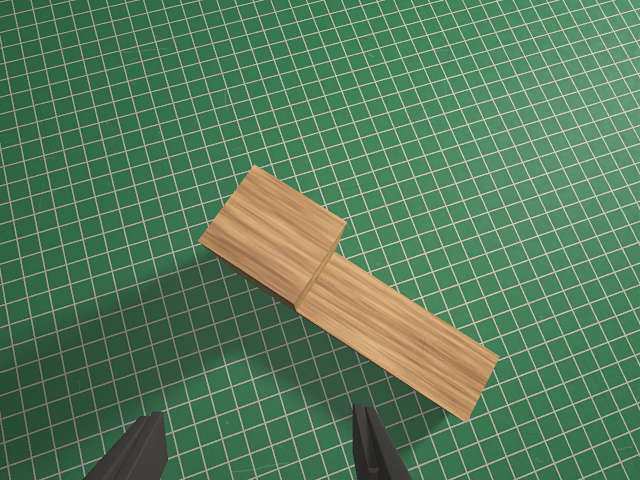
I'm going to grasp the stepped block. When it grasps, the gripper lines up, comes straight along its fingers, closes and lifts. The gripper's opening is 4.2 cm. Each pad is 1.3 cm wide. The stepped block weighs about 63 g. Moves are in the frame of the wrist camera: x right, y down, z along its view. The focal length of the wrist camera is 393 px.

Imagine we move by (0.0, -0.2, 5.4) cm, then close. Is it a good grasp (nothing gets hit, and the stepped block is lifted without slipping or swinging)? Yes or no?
No

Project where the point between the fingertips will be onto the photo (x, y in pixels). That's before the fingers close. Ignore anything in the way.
(282, 352)
